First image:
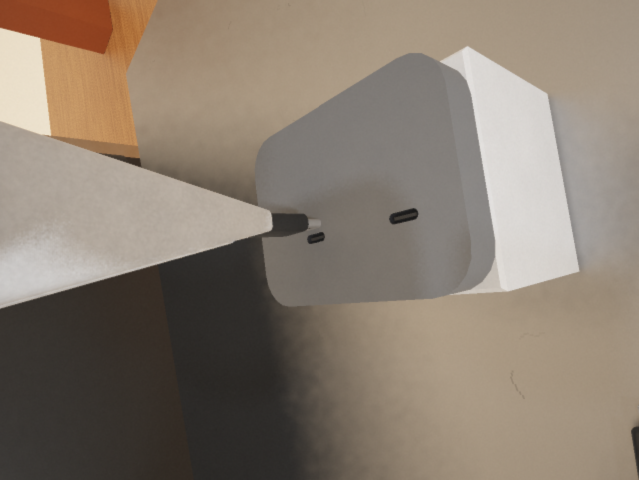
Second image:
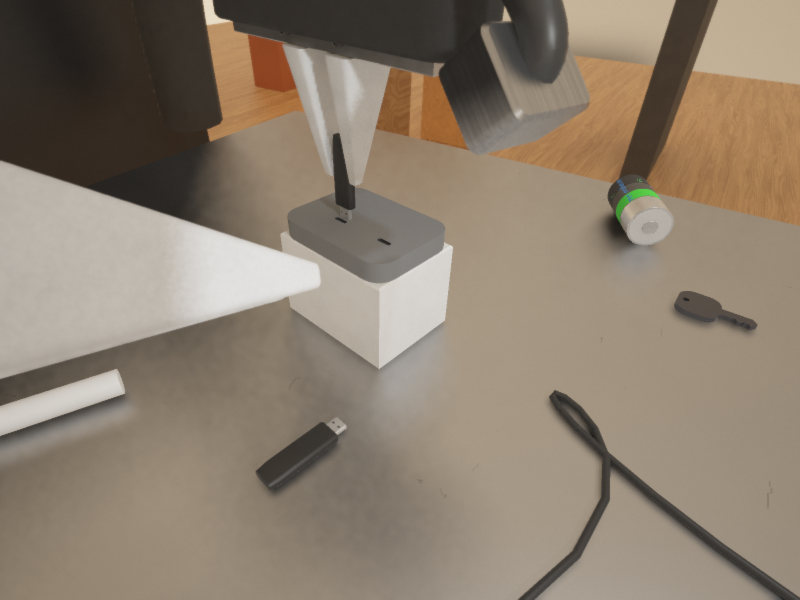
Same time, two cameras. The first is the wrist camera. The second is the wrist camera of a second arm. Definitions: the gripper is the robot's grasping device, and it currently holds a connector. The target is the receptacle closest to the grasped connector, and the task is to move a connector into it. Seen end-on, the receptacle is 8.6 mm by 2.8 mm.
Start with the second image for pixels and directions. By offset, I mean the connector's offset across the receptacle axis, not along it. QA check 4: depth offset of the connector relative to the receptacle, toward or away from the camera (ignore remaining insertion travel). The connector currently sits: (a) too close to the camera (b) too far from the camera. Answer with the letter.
b
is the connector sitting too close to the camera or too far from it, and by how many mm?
too far from the camera, 2.8 mm
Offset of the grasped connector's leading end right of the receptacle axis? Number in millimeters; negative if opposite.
2.8
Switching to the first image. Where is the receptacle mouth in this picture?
(315, 238)
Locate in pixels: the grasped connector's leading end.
(313, 225)
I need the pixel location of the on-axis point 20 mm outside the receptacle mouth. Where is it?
(258, 240)
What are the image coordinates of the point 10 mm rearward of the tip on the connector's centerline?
(286, 225)
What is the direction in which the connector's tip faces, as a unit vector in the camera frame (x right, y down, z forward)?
[0.74, -0.04, 0.68]
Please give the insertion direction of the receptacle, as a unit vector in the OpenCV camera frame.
[0.74, -0.04, 0.68]
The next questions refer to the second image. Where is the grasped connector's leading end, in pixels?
(346, 217)
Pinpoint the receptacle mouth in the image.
(340, 220)
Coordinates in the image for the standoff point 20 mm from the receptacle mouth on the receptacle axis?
(339, 185)
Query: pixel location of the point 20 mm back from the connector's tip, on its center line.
(344, 183)
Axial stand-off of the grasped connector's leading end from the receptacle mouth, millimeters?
0.1 mm
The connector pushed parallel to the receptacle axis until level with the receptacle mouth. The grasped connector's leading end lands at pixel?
(346, 217)
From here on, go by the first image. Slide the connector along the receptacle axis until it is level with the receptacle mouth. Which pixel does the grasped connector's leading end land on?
(313, 225)
